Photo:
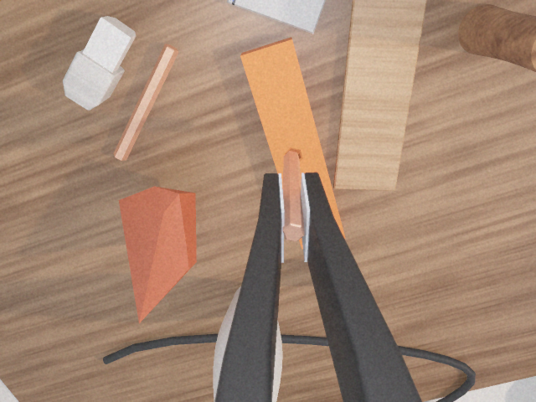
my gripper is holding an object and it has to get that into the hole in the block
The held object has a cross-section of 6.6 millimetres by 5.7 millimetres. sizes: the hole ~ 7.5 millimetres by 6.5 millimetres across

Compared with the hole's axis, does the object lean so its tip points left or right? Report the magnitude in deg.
Right, 1°
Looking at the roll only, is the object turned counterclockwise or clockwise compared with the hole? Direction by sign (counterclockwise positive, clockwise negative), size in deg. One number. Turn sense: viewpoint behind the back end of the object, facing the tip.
1
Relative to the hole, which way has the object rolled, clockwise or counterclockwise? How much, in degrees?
Counterclockwise, 1°
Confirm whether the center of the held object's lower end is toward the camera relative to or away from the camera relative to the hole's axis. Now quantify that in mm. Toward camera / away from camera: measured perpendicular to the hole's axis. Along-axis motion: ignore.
Toward, 8 mm
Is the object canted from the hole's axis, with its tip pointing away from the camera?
No
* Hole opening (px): (293, 156)
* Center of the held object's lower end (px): (291, 157)
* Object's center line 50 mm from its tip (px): (293, 219)
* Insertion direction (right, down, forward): [0.02, -0.43, 0.90]
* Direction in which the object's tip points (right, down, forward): [0.04, -0.46, 0.88]
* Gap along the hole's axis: 24 mm
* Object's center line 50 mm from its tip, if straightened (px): (296, 214)
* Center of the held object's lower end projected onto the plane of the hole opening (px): (289, 139)
